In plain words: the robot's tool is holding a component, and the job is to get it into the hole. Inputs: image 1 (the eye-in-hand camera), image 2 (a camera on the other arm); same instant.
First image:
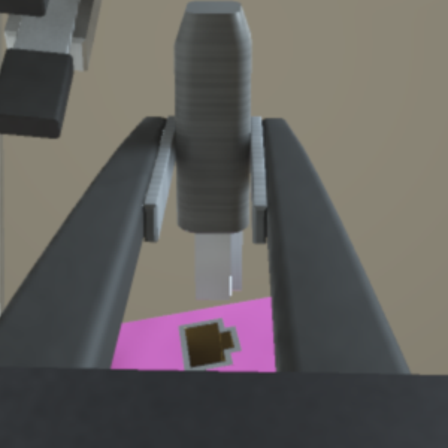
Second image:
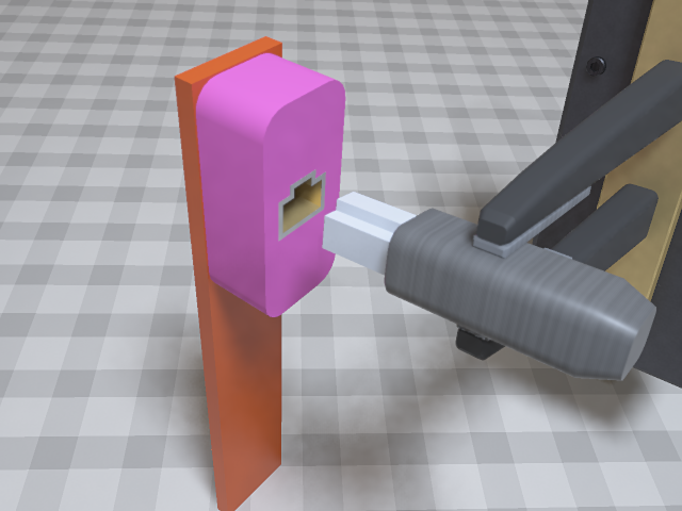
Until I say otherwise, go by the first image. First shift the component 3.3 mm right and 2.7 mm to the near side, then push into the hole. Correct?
Not yet. That move goes the wrong way. Tilt the component's back end 6° left, pivoting on its tip. Turn it 10° counterclockwise, as seen from its back end. Move the component 3.3 mm left and 2.7 mm to the near side. Then push it straight in.
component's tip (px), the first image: (213, 283)
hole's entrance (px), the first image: (204, 344)
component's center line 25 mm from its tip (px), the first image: (213, 166)
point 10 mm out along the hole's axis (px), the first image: (199, 301)
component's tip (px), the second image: (341, 221)
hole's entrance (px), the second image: (302, 206)
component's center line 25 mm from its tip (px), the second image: (458, 269)
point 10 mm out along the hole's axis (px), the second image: (342, 226)
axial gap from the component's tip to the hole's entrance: 11.6 mm
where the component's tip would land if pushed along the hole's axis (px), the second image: (294, 197)
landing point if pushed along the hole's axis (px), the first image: (219, 333)
